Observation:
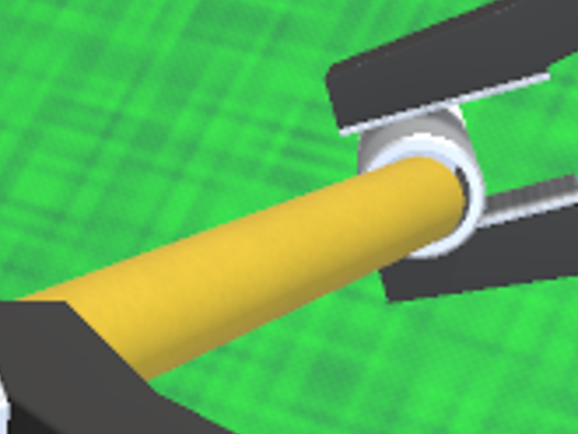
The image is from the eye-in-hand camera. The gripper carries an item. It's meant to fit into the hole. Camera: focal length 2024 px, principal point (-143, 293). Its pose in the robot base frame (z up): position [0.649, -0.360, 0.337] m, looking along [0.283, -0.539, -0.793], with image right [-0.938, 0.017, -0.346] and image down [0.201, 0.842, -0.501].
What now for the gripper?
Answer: Tilt the item's rear end 20° right, pivoting on its leading end. Move the item 0.7 mm down in the image. Then slide it straight in.

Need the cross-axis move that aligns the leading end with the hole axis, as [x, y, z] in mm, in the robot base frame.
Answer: [-0.1, 0.5, -0.5]

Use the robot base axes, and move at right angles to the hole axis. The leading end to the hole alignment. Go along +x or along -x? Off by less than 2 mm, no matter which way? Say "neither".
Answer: neither

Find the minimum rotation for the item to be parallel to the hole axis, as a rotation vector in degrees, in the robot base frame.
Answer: [-5, -14, 13]

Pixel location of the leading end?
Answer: (419, 200)

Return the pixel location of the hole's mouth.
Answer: (420, 197)

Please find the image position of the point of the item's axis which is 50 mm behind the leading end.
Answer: (211, 288)

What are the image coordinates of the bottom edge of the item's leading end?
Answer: (416, 243)

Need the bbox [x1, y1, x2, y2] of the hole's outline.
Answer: [370, 150, 470, 245]

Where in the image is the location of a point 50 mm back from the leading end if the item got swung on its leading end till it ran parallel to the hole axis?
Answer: (434, 310)

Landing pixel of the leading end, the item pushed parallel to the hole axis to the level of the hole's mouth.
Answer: (418, 191)

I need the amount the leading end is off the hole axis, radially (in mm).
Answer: 0.7 mm

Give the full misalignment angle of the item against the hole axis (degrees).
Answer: 20°
